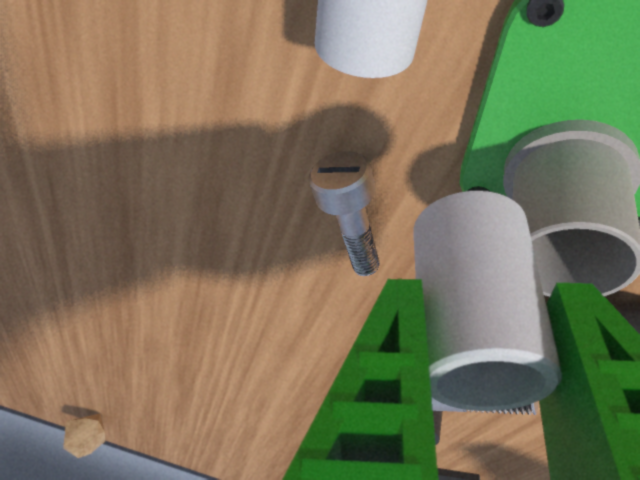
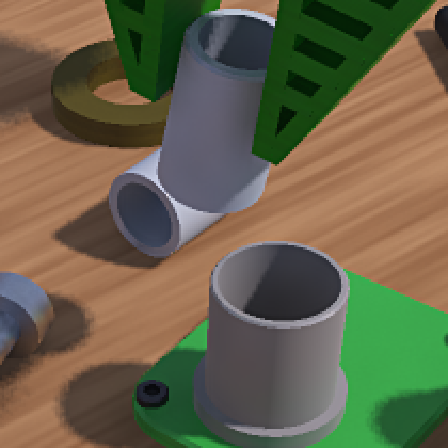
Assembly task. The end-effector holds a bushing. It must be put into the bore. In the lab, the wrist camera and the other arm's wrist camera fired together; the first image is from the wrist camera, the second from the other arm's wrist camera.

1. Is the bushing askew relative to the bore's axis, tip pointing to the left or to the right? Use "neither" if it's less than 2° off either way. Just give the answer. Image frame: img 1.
Left
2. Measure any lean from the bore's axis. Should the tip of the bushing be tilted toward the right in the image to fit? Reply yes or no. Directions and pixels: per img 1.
yes
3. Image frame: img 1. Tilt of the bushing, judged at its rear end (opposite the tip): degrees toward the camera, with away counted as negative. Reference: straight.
-3°
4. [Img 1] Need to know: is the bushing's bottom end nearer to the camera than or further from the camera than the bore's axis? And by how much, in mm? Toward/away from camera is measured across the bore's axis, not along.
16.1 mm nearer
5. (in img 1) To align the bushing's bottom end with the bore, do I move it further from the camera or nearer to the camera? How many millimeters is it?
16.1 mm further
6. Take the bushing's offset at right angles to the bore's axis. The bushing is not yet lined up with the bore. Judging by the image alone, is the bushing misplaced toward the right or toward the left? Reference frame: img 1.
Toward the left
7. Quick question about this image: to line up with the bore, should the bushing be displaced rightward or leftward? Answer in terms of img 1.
It should be displaced rightward.
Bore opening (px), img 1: (574, 265)
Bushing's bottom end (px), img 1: (468, 229)
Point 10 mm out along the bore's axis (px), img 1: (577, 309)
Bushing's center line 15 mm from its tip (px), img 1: (479, 304)
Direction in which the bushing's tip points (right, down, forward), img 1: [0.06, -0.77, 0.64]
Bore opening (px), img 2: (279, 281)
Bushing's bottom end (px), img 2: (210, 176)
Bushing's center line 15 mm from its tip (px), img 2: (227, 107)
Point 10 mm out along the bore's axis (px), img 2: (283, 232)
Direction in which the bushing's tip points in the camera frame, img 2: [-0.07, 0.63, 0.77]
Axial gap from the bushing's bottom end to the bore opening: 5.9 mm
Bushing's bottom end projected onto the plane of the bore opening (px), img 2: (209, 204)
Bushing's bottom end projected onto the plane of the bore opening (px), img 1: (471, 204)
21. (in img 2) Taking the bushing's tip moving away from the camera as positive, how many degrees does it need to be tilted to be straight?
-5°
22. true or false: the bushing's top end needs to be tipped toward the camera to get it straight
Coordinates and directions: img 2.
false
